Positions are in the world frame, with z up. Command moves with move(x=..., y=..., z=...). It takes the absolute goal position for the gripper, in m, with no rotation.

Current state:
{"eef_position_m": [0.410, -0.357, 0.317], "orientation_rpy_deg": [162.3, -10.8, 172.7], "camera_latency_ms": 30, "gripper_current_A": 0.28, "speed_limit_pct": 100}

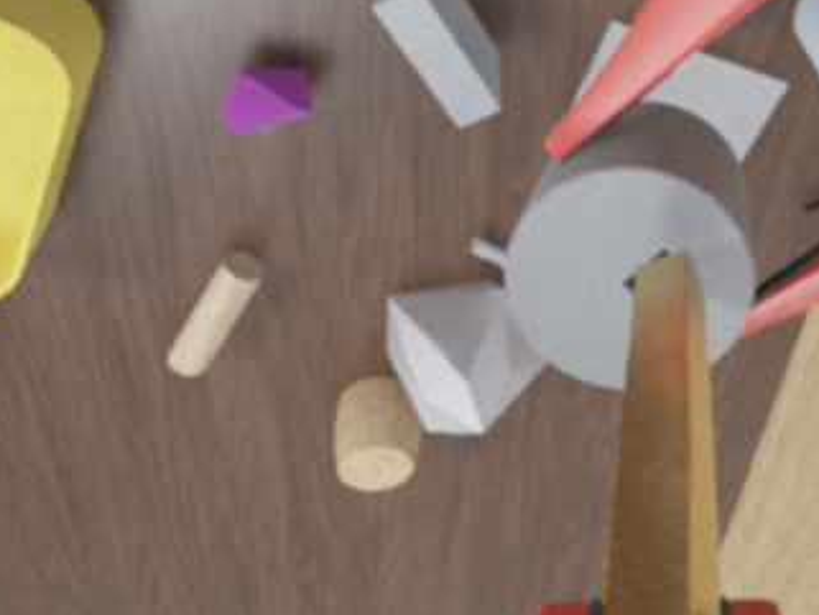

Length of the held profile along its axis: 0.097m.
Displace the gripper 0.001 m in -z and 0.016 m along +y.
move(x=0.410, y=-0.341, z=0.316)
